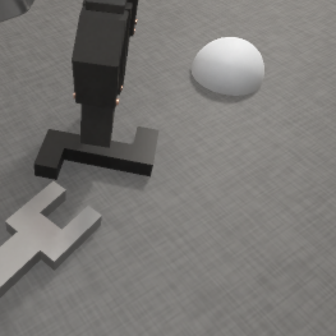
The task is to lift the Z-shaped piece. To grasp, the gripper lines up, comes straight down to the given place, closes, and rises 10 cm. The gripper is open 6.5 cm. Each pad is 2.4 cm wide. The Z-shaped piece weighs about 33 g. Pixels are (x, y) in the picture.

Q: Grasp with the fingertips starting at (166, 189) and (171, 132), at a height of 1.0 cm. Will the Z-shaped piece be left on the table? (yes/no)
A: yes
